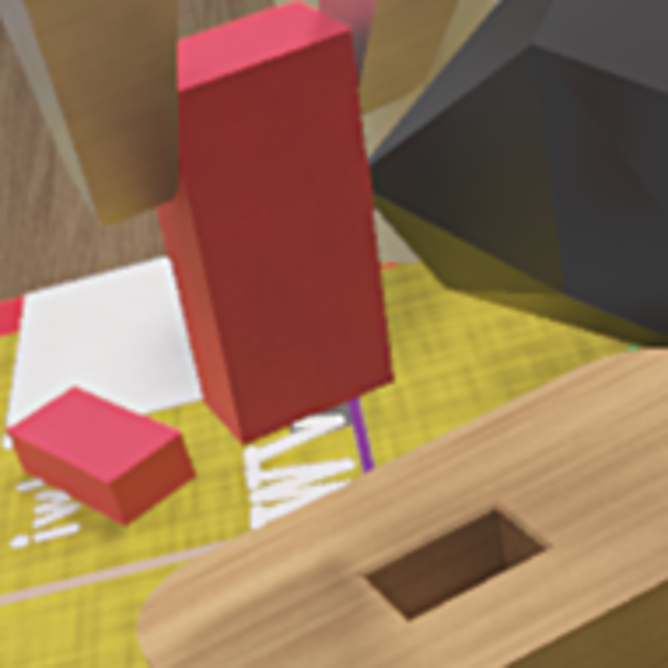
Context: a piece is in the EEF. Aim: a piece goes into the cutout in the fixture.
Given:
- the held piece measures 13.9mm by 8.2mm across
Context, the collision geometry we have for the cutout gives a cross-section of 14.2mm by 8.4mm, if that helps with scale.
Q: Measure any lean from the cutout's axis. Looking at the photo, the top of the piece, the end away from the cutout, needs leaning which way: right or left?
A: left

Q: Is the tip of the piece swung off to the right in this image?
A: No.

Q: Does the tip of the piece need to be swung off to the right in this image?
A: Yes.

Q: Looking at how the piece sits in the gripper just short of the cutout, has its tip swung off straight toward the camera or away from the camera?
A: Its tip has swung 2° away from the camera.

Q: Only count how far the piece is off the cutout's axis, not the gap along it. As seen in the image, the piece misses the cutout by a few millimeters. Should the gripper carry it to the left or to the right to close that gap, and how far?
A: To the right, 9.5 mm

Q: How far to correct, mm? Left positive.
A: -9.5 mm

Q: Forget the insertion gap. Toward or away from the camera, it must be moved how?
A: Toward the camera
